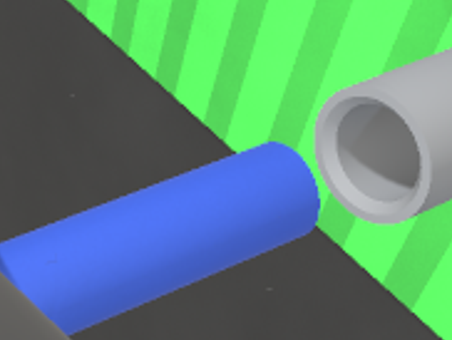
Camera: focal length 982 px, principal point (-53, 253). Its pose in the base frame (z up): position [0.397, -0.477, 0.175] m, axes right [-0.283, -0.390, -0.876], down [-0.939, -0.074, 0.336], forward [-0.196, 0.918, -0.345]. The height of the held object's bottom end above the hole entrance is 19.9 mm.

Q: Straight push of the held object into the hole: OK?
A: Yes. It's lined up and straight, so guide it straight in.
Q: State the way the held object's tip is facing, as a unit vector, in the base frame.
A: [0.00, -0.02, -1.00]
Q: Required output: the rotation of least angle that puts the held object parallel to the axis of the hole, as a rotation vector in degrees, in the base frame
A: [1, 0, 0]
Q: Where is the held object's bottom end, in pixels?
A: (282, 189)
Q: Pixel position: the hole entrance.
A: (368, 156)
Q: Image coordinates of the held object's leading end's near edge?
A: (313, 176)
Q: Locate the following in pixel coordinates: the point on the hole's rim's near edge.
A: (406, 140)
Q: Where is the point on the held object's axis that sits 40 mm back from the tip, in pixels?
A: (83, 269)
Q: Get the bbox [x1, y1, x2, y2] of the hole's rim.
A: [328, 106, 412, 205]
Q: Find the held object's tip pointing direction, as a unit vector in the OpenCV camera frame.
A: [0.89, -0.33, 0.32]
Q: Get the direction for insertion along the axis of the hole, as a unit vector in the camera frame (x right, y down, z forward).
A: [0.88, -0.34, 0.35]
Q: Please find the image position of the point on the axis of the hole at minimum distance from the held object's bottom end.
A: (282, 192)
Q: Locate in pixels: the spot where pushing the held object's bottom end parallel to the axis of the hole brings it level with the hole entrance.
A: (368, 154)
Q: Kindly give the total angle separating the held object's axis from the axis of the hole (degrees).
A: 1°
